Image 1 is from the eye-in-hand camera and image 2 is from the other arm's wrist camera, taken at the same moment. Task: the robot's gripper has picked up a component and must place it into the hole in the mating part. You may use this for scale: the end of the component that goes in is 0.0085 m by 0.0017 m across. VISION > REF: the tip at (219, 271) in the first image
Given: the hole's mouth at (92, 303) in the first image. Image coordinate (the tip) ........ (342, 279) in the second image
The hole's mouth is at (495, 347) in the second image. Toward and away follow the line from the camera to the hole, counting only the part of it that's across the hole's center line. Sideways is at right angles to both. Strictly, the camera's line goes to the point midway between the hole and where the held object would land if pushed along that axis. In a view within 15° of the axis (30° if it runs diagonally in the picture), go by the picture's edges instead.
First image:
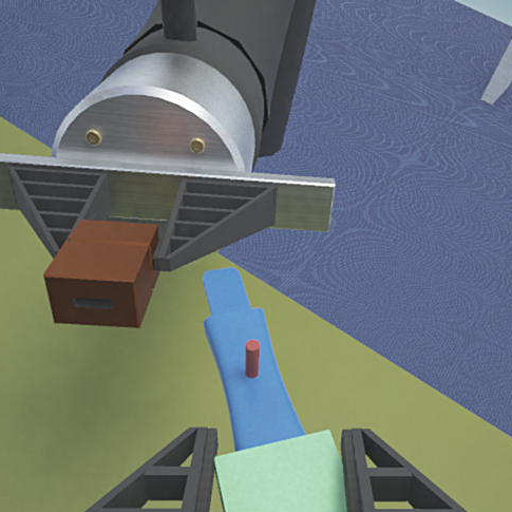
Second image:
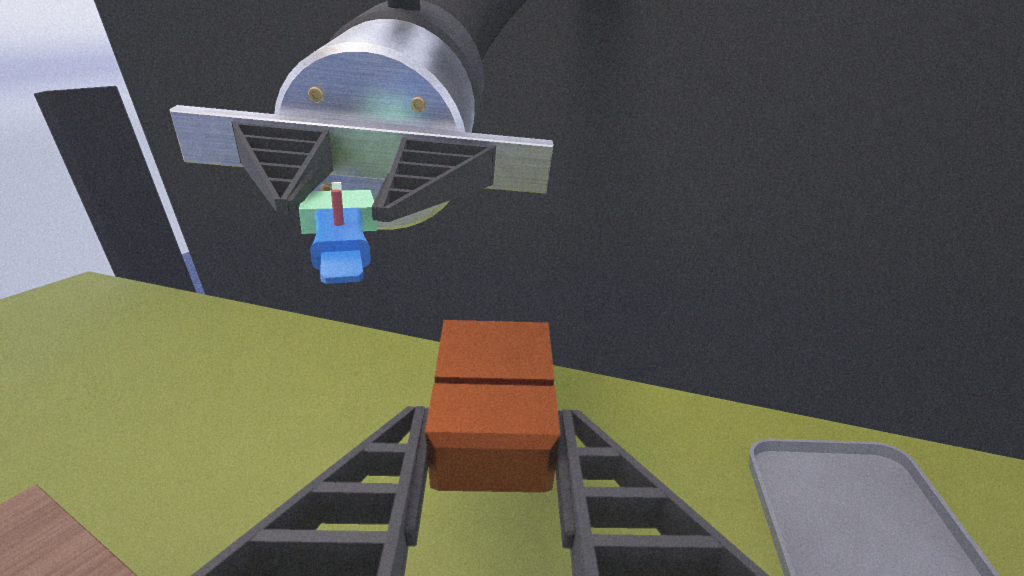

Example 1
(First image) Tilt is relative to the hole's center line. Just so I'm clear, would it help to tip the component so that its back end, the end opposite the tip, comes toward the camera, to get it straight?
Yes
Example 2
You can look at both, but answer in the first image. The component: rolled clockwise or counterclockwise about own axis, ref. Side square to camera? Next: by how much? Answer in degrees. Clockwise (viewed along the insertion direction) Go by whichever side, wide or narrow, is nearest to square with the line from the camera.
10° clockwise
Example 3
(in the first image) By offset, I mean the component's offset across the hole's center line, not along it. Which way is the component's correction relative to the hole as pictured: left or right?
Left
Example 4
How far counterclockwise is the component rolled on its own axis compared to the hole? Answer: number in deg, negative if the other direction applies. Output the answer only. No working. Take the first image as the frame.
2
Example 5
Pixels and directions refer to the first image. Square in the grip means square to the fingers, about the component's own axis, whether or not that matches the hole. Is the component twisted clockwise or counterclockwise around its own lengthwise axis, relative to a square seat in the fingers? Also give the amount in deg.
3° clockwise
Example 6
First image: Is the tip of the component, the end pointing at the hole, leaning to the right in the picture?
No
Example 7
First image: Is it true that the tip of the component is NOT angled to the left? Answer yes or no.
no
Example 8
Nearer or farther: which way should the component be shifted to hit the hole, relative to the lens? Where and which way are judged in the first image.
Farther
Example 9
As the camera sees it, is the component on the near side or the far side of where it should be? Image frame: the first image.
the near side
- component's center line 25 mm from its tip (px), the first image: (244, 355)
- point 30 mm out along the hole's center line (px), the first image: (49, 389)
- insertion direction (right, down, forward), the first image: [-0.01, -0.58, 0.81]
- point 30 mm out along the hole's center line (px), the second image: (497, 272)
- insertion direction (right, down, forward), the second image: [0.01, 0.57, -0.82]
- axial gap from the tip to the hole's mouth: 3.6 mm
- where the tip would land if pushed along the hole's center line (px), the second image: (337, 289)
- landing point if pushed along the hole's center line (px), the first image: (220, 263)
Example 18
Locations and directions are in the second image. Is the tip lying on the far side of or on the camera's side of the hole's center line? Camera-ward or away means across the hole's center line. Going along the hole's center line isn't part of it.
camera's side
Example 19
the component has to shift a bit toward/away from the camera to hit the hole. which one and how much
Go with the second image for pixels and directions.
away, 6.3 mm
